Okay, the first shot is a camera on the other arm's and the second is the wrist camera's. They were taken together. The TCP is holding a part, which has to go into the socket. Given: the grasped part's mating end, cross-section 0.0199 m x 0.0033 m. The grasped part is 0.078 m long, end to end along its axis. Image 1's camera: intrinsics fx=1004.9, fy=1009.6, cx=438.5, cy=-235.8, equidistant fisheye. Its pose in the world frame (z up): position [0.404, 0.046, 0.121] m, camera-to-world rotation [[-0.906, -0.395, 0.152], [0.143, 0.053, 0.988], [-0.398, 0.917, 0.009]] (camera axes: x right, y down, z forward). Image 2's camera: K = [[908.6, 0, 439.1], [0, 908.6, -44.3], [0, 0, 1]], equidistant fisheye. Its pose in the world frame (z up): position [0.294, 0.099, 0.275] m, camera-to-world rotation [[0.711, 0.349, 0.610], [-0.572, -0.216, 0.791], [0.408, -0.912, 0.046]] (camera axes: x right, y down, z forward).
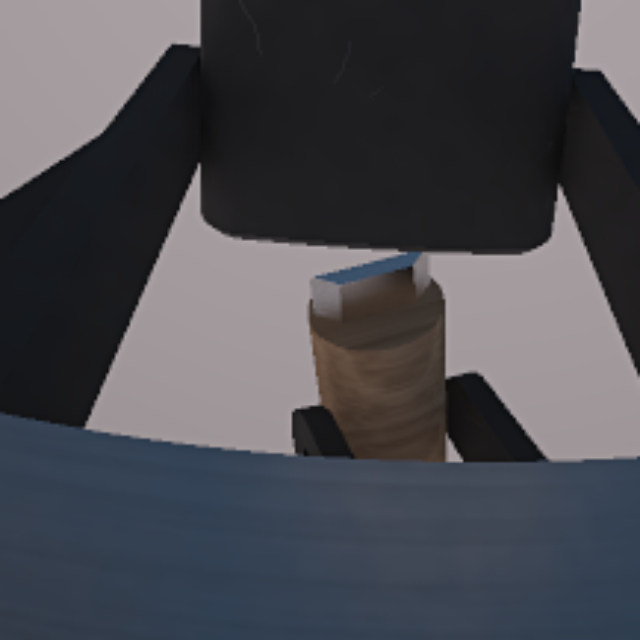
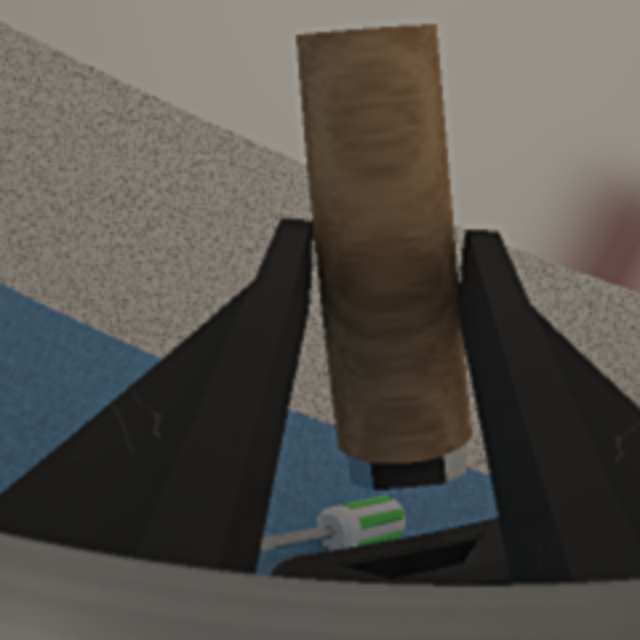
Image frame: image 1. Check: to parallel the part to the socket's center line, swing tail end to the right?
No
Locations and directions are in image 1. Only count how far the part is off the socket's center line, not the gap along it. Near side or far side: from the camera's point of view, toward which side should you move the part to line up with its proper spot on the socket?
Near side
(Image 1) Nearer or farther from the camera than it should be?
farther
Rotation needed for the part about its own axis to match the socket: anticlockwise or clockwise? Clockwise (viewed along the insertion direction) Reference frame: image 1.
Anticlockwise
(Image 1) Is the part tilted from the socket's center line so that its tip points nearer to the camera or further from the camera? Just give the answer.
Nearer
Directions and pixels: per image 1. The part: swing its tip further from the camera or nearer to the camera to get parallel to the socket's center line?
Further
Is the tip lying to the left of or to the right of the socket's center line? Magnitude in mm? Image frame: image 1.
0 mm
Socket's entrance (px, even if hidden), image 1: [377, 231]
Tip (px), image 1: [373, 268]
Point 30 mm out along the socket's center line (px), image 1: [368, 384]
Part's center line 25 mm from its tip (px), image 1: [381, 365]
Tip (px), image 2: [409, 484]
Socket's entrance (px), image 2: [420, 559]
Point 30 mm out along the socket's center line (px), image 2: [436, 417]
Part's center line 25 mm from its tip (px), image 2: [395, 350]
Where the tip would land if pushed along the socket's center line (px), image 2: [404, 534]
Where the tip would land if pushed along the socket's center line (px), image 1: [377, 206]
